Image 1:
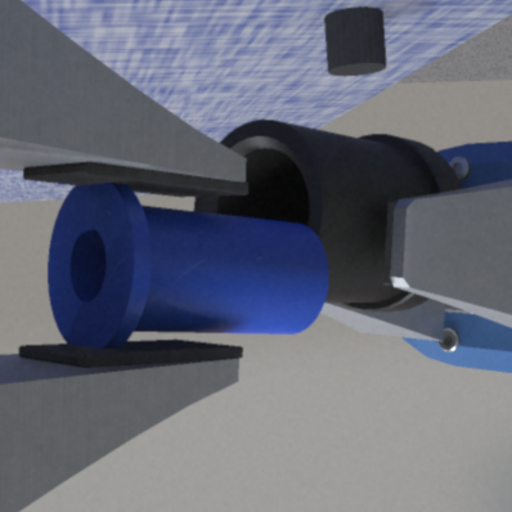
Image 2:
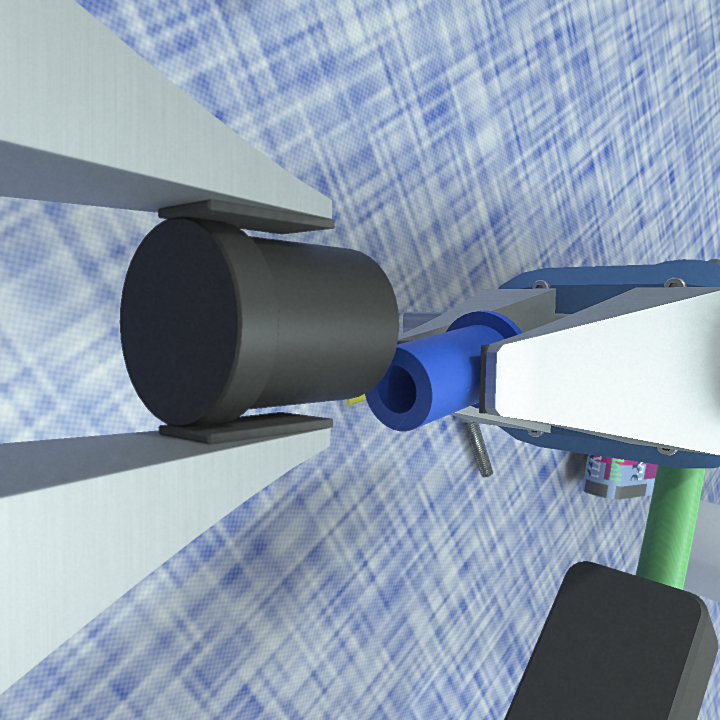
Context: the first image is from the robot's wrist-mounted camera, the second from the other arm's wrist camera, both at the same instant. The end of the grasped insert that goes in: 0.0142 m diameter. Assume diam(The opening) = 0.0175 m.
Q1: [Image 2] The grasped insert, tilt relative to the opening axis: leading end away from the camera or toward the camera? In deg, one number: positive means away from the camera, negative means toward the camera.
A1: -1.0
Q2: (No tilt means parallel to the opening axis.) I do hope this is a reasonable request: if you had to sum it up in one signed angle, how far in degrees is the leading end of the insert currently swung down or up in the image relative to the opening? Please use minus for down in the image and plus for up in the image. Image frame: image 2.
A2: -8.2°
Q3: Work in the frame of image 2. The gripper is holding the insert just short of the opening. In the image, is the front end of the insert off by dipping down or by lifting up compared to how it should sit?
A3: down
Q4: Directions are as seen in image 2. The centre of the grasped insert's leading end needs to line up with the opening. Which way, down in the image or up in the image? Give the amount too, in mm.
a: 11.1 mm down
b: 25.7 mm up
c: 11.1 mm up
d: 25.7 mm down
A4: c
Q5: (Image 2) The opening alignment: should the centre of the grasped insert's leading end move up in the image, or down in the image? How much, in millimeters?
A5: up, 11.1 mm
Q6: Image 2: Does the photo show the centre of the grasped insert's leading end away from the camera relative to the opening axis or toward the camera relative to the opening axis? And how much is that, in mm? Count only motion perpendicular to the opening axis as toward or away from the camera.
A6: toward, 8.1 mm
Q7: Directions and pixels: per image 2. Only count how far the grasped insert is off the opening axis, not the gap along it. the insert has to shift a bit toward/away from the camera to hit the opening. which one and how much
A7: away, 8.1 mm
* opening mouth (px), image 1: (253, 211)
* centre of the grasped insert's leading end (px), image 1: (290, 278)
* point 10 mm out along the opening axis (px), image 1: (200, 205)
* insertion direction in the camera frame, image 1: [0.68, -0.01, 0.73]
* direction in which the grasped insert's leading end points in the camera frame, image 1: [0.77, 0.03, 0.63]
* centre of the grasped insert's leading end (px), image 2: (396, 389)
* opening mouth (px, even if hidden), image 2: (342, 324)
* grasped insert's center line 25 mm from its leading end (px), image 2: (476, 362)
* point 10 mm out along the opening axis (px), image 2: (380, 324)
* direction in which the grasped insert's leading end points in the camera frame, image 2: [-0.64, 0.17, -0.75]
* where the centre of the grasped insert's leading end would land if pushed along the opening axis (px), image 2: (381, 390)
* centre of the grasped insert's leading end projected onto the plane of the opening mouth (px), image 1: (309, 279)
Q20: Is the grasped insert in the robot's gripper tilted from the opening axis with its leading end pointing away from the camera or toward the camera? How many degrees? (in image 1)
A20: toward, 8.1 degrees
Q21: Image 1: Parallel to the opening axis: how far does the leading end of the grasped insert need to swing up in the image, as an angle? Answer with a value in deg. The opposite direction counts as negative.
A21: +1.3
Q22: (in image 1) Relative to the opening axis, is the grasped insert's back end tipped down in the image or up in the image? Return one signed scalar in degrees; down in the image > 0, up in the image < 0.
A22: -1.3
